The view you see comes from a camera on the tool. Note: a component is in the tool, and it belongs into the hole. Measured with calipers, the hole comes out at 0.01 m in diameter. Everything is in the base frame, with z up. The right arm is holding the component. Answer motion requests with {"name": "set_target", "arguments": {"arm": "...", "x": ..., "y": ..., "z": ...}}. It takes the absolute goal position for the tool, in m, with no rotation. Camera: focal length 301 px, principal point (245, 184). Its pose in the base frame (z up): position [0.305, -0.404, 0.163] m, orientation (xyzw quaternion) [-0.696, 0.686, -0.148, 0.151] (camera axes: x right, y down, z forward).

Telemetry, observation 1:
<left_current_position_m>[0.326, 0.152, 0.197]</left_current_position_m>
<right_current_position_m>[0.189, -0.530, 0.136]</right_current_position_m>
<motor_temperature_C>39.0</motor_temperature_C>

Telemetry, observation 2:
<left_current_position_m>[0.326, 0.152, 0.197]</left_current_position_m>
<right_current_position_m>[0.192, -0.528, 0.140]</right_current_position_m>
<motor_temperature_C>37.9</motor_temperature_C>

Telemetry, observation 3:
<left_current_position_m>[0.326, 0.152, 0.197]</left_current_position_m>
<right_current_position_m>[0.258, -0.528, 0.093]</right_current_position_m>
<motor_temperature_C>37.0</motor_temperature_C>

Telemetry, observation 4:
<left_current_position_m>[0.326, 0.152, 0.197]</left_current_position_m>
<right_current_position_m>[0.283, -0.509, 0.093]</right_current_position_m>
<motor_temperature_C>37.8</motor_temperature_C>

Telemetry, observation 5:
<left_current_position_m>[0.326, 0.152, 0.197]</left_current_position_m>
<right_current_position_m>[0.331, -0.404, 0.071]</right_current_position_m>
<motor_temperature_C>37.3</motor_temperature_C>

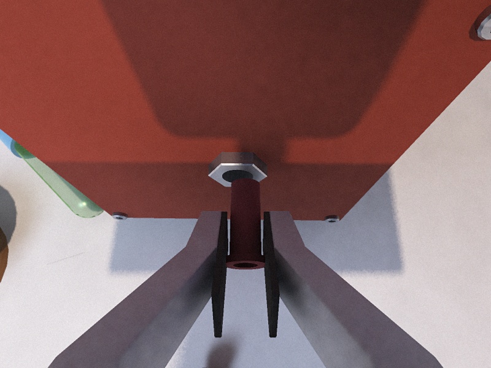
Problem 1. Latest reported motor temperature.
37.3 C
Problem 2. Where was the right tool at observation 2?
[0.192, -0.528, 0.140]
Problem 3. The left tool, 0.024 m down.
{"name": "set_target", "arguments": {"arm": "left", "x": 0.326, "y": 0.152, "z": 0.173}}
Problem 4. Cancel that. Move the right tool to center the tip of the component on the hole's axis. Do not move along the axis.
{"name": "set_target", "arguments": {"arm": "right", "x": 0.331, "y": -0.401, "z": 0.074}}
